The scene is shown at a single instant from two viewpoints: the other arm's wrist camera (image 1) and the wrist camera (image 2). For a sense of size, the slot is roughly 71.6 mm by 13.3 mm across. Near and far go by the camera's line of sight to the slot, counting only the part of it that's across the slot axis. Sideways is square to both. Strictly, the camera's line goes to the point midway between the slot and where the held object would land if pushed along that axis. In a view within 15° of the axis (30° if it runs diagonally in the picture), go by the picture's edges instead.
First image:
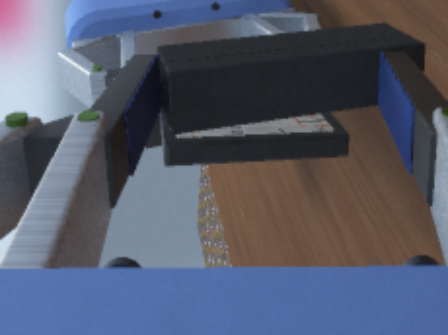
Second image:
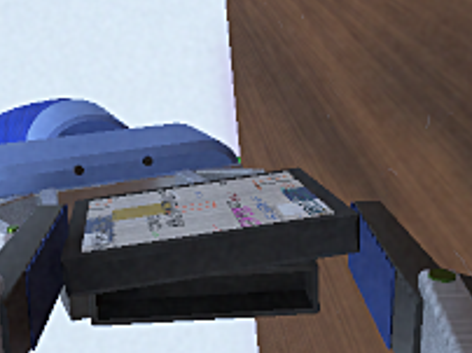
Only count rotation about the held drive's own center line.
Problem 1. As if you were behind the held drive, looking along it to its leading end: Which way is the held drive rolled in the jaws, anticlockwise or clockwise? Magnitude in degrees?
7 degrees anticlockwise
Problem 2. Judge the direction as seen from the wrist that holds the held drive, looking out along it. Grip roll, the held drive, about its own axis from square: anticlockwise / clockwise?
anticlockwise
